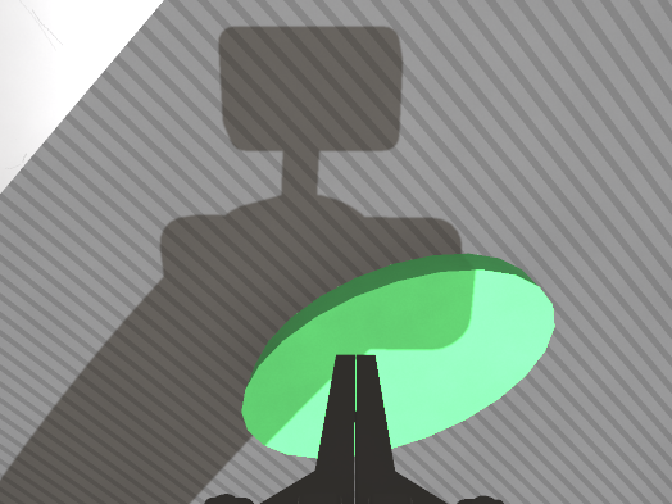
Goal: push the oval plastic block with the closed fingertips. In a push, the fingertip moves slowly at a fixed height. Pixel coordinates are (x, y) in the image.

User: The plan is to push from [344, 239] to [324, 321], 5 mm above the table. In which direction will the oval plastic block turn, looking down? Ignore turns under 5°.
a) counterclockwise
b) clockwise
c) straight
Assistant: a
